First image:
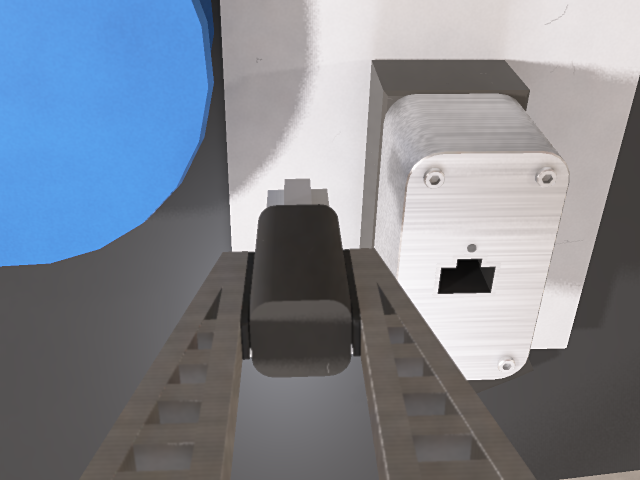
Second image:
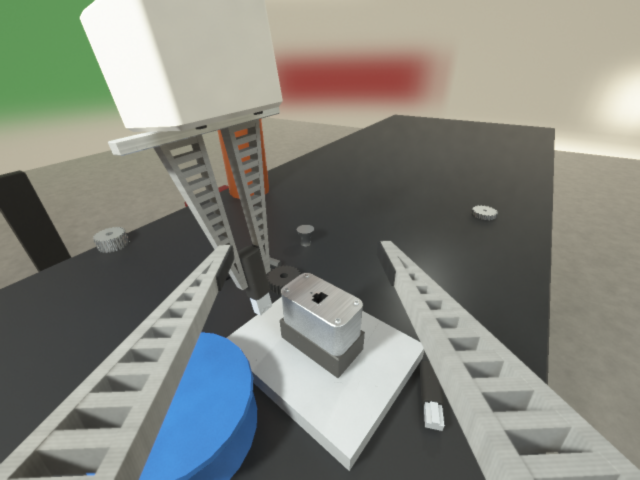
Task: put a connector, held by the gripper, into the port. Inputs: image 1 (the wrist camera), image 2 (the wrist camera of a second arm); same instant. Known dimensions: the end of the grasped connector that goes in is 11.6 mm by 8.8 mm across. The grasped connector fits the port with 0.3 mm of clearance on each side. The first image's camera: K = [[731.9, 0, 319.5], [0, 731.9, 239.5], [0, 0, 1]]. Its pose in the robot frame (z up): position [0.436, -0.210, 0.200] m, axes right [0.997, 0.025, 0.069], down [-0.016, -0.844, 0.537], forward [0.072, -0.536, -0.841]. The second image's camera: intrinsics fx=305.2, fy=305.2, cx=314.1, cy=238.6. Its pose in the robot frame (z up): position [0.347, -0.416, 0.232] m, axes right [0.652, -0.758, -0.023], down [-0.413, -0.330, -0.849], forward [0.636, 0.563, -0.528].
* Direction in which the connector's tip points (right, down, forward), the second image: [0.14, 0.87, 0.47]
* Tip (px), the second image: (263, 309)
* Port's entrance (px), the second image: (319, 297)
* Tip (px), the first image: (297, 204)
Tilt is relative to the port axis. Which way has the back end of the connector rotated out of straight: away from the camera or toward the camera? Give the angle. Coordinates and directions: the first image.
Toward the camera, 8°
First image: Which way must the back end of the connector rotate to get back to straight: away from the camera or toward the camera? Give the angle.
Away from the camera, 8°
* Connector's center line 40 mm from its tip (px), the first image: (300, 307)
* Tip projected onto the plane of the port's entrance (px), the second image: (264, 312)
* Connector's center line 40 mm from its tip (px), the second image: (250, 263)
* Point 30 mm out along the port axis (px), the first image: (504, 374)
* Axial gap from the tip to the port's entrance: 3.0 mm
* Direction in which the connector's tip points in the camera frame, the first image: [-0.04, -0.42, 0.91]
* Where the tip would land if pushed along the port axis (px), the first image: (297, 197)
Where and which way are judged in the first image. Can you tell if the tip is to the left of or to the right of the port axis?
Left
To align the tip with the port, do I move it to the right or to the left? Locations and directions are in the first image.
Right
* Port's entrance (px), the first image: (466, 280)
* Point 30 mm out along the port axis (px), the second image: (319, 266)
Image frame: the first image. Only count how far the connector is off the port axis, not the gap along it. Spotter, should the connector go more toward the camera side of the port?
No
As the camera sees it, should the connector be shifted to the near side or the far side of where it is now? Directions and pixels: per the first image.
the far side
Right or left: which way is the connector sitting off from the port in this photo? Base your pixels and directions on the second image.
left
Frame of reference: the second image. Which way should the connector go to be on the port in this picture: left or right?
right
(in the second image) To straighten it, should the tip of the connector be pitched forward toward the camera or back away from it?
The tip should be pitched back away from the camera.
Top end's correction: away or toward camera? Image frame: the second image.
toward
